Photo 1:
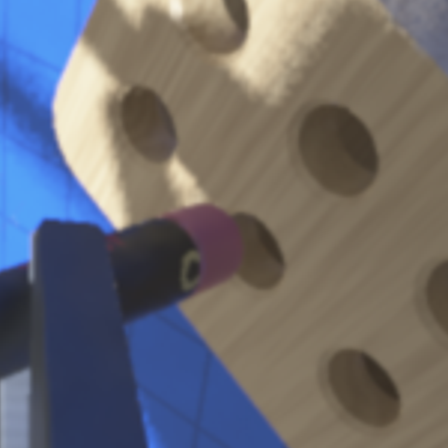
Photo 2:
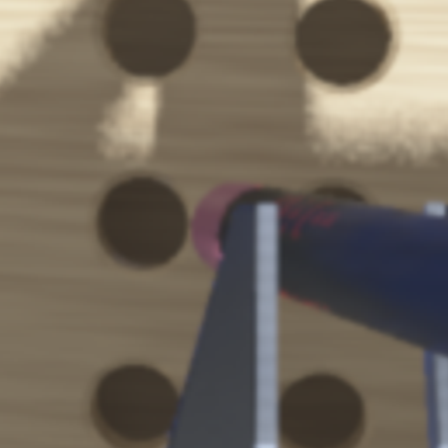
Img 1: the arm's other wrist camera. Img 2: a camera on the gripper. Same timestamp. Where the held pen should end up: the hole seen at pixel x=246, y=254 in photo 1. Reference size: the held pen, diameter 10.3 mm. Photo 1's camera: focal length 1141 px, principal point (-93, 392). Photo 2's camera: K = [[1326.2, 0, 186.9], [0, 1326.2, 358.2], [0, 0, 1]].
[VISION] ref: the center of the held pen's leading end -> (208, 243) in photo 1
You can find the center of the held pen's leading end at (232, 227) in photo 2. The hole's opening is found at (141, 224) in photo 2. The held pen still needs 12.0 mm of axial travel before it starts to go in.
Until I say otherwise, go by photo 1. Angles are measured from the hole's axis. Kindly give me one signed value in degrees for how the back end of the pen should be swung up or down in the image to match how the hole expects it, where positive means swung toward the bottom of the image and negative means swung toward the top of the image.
+4°
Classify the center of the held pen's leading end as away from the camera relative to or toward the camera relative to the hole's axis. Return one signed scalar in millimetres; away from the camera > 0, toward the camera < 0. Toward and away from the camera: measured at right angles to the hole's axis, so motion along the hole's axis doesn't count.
-11
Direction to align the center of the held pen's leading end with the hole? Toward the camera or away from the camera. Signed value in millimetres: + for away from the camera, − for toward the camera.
+11
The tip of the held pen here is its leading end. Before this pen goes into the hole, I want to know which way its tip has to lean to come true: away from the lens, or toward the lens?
Toward the lens
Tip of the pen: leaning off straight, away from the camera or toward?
Away
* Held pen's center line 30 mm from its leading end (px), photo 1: (51, 304)
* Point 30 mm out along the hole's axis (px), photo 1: (71, 356)
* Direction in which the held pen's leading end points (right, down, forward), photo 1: [0.71, -0.29, 0.64]
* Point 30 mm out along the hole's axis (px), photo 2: (113, 245)
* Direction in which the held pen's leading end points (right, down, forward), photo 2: [-0.30, -0.18, 0.94]
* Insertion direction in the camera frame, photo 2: [0.06, -0.17, 0.98]
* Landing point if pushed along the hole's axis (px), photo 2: (234, 220)
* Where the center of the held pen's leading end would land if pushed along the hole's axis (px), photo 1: (280, 203)
